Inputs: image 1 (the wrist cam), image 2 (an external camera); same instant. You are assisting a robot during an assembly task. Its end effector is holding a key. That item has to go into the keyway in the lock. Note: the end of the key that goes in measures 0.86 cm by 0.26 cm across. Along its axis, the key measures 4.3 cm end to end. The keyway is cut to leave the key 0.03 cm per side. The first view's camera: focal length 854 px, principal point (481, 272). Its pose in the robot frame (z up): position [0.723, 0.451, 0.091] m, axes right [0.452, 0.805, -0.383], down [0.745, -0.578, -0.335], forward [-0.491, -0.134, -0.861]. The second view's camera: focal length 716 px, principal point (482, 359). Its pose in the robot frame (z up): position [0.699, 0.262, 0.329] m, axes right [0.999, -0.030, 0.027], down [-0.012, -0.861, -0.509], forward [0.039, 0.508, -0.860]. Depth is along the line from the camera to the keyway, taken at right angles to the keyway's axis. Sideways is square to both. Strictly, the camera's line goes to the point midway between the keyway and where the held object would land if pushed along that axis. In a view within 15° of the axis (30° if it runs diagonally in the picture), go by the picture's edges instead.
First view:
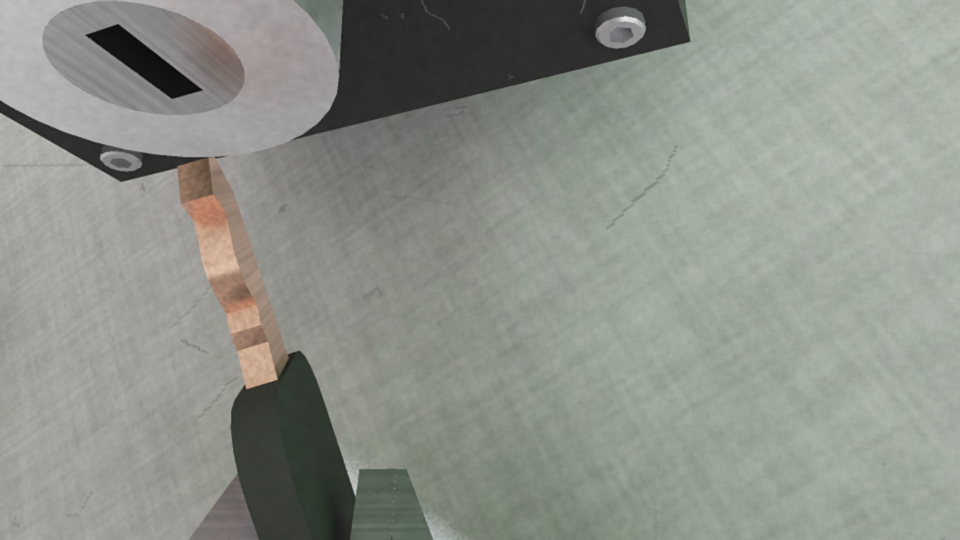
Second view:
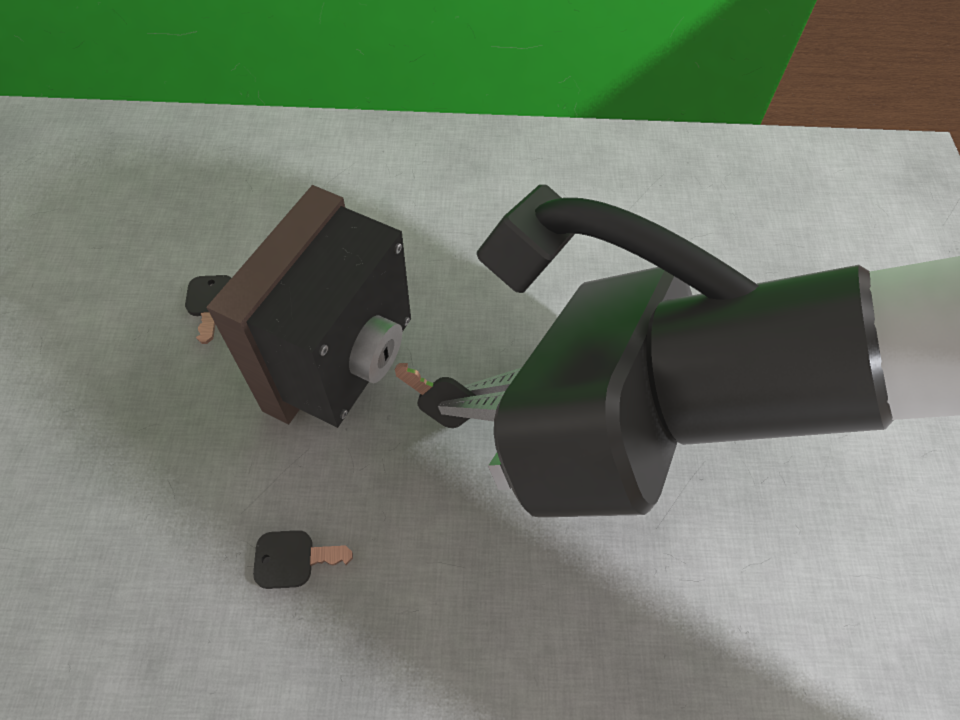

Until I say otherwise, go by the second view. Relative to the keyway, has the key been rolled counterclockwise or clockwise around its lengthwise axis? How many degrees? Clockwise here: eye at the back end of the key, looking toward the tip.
clockwise, 24°

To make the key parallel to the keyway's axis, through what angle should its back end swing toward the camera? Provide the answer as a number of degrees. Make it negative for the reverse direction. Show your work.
If it were straight, the key would be seen about 72° from end-on
It's seen about 104° from end-on
Its back end leans 104 - 72 = 32° away from the camera, so its tip points toward the camera
So: 32

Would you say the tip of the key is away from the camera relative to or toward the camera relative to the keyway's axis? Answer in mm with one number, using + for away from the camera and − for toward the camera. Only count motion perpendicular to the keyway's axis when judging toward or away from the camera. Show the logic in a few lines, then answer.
The second view: tip at (396, 366), keyway at (386, 353)
The first view: tip at (196, 161), keyway at (147, 63)
Let g be the gap along the axis, d the offset away from the second view's camera, and s the offset downward in the second view
s ≈ 3.0 mm
In the second view it looks 6.8 mm out along the axis: 0.94 g + 0.33 d = 6.8
In the first view it looks 4.8 mm across the axis (right is positive): 0.95 d - 0.3 s = 4.8
Solving: g = 5.1 mm, d = 6.0 mm
So: 6.0
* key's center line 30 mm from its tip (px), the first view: (309, 495)
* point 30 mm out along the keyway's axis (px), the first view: (86, 456)
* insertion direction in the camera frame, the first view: [-0.01, -0.93, 0.37]
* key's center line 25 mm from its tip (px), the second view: (438, 396)
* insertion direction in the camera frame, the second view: [-0.89, -0.40, 0.21]
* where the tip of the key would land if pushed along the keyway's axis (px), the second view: (387, 361)
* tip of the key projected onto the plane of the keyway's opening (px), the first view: (203, 107)
